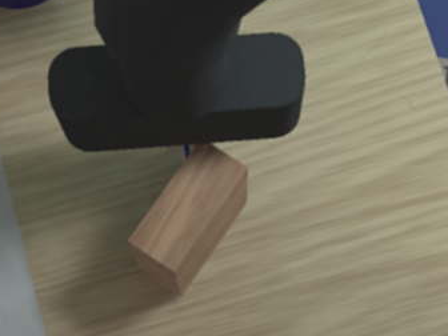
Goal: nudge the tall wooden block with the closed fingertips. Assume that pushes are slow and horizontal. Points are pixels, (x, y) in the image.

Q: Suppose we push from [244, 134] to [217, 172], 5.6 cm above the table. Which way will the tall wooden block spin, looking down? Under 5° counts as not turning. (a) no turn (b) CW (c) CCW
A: a
